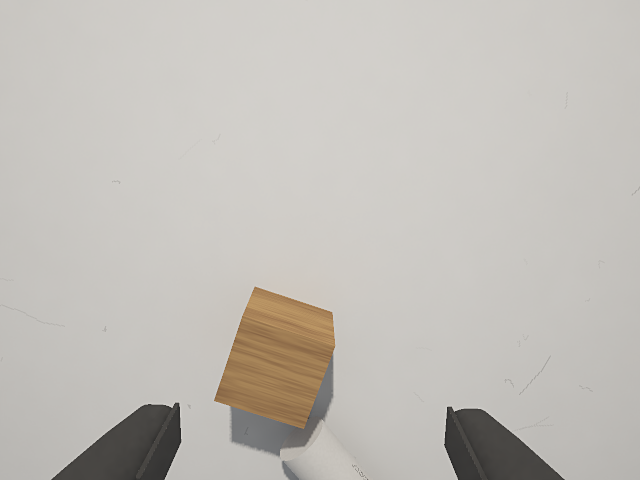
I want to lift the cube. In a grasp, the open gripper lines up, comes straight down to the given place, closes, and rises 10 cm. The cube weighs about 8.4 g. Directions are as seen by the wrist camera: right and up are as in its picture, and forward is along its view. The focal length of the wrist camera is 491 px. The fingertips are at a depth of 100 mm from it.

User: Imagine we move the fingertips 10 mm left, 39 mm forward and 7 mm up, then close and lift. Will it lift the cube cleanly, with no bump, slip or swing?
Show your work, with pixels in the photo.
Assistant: Open fingertips: (183, 345) and (374, 348)
Their height above the table: 8 mm
Way in: clear.
The fingers overlap it by 16 mm from their tips.
Width at the pads: 27 mm
Once gripped, the pads press on it about 10° from head-on.
Weight: about 8.4 g
Center of mass: (277, 353), 0 mm horizontally from the middle of where it's gripped
The pads can hold that.
Answer: Yes

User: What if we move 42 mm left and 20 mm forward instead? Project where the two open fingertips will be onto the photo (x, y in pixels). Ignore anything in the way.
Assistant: (31, 392) and (253, 395)

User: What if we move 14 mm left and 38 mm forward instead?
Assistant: (169, 371) and (361, 374)

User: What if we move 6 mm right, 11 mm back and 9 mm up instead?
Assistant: (197, 396) and (494, 400)

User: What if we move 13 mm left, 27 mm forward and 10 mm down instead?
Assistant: (159, 421) and (367, 424)
